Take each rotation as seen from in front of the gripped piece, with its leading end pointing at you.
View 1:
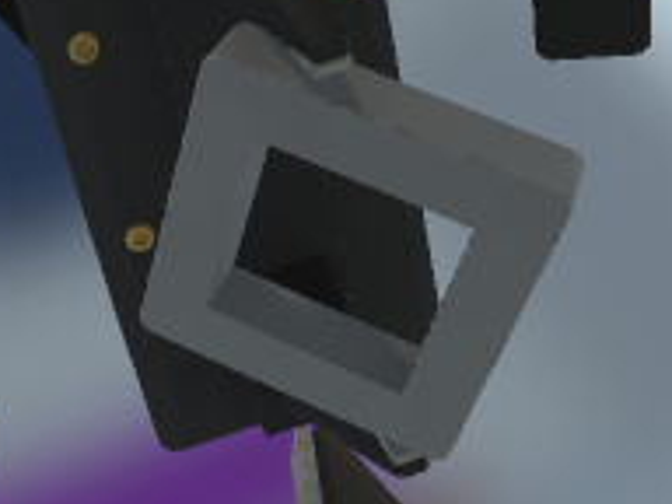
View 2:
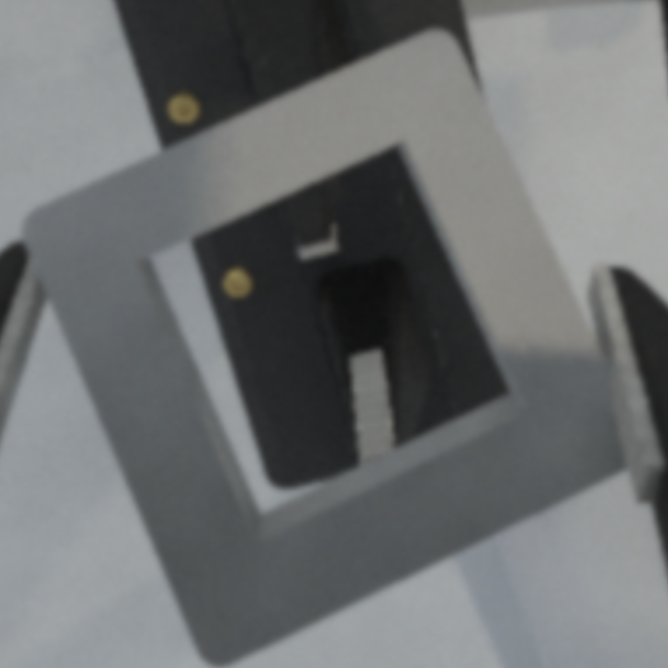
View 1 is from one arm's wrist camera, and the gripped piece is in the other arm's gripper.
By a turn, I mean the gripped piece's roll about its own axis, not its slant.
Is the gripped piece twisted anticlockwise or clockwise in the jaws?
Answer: clockwise

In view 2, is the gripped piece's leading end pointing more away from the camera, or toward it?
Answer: away
